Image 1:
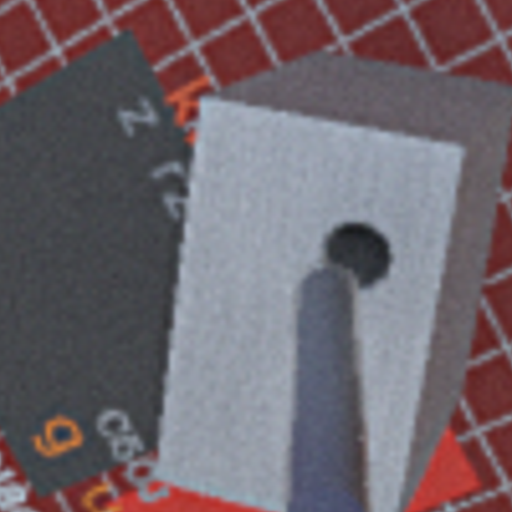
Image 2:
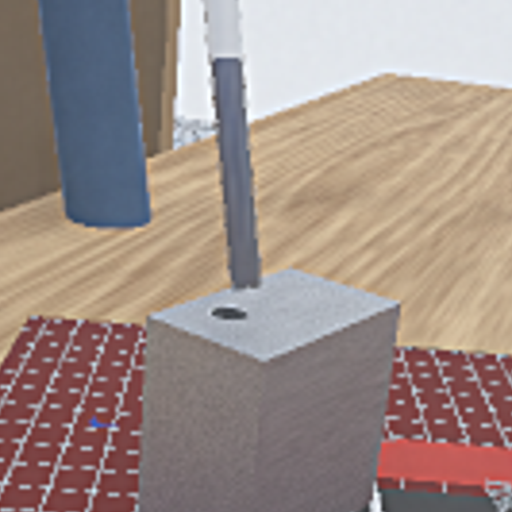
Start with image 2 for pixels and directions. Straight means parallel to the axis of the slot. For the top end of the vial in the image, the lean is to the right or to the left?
left
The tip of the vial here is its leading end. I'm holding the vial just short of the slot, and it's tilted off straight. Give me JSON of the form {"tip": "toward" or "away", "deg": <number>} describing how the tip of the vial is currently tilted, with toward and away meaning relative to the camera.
{"tip": "toward", "deg": 13}
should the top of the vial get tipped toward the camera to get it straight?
yes
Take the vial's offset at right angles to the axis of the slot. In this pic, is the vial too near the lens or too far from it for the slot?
Too far
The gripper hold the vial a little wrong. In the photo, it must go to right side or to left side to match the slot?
Left side
